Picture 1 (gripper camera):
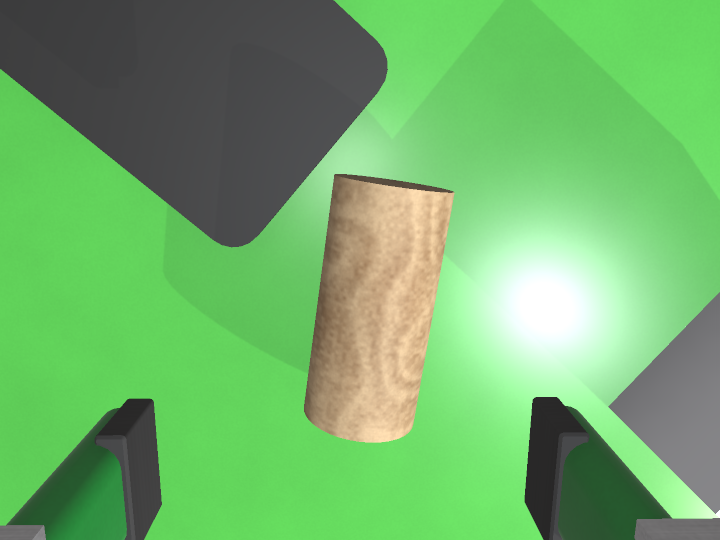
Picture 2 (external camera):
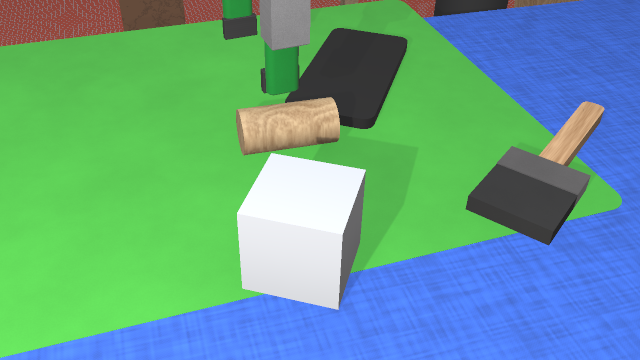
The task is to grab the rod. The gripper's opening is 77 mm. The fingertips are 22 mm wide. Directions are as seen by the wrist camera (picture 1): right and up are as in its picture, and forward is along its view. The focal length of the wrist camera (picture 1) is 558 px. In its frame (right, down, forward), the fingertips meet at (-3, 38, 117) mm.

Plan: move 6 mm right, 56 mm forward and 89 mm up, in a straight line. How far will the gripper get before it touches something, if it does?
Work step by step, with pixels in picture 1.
Path of the gripper's tip: (344, 451) to (368, 105)
Height above the table: 70 mm to -4 mm
After 87 mm, a finger hits the phone at (228, 104).
Answer: About 87 mm

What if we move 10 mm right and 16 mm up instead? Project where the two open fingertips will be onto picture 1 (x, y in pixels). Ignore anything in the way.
(205, 376) and (573, 375)

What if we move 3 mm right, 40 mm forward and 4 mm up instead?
(219, 392) and (493, 391)

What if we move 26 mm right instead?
(283, 453) and (650, 450)
